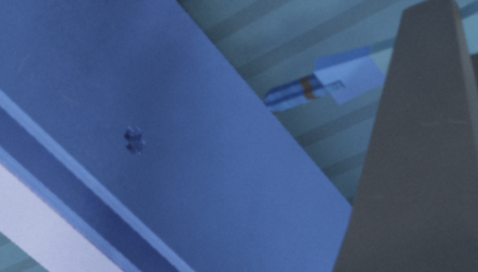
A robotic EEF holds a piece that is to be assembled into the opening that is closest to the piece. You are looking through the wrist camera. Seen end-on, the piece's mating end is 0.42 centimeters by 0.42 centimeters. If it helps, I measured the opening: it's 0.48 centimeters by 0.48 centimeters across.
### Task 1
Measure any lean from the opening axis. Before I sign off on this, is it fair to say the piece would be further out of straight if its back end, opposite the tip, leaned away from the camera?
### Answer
Yes

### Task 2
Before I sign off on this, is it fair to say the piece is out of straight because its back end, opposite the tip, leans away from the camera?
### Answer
Yes

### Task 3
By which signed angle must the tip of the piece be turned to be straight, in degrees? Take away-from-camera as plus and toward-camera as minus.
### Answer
+8°

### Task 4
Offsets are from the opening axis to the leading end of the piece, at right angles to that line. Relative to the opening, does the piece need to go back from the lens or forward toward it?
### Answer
Forward toward the lens, 2 mm.

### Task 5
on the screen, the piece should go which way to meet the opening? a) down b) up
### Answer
a

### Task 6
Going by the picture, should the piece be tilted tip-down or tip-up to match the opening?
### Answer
tip-up

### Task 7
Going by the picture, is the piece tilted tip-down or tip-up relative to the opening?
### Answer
tip-down
